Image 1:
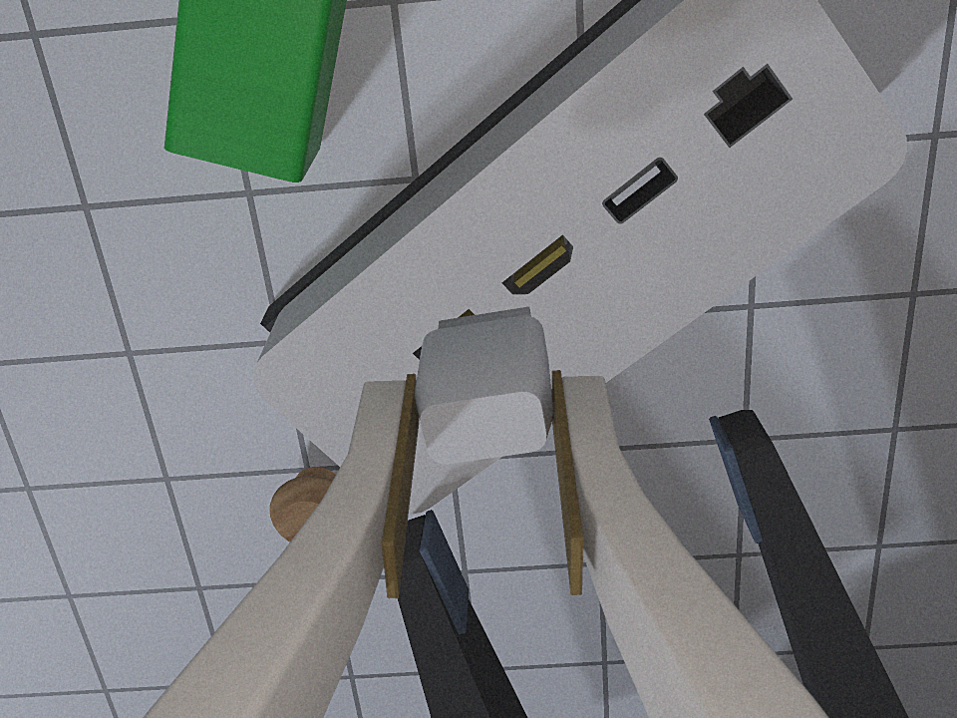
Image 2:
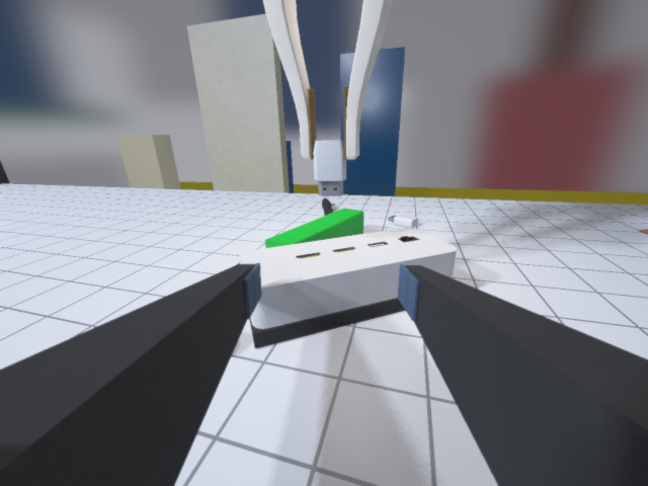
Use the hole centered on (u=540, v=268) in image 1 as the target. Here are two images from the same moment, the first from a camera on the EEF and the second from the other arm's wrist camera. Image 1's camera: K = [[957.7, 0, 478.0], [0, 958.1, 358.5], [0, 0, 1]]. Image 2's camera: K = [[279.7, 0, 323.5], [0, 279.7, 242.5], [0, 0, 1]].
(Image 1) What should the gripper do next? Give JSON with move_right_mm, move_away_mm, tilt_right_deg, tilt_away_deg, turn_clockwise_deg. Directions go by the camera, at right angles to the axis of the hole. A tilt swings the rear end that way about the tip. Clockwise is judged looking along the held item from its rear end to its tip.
{"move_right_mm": 9.5, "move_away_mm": 4.4, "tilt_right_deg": 0, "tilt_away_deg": 1, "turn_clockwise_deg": -31}
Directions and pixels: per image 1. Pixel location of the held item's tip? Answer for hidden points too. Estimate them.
[486, 326]
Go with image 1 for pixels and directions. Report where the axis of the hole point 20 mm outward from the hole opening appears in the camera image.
[545, 316]
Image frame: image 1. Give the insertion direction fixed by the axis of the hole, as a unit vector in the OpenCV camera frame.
[0.01, -0.48, 0.88]
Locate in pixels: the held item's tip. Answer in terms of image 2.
[330, 195]
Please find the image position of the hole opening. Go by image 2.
[344, 249]
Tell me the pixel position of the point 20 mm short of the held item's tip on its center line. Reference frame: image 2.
[330, 159]
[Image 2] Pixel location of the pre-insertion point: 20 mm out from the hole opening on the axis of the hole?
[344, 217]
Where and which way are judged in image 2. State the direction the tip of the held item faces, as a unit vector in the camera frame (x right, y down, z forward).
[0.02, 0.94, 0.34]
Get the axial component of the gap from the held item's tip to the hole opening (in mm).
31.3
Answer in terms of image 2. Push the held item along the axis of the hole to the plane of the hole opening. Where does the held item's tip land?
[331, 245]
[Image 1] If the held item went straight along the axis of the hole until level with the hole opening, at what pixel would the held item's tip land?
[487, 249]
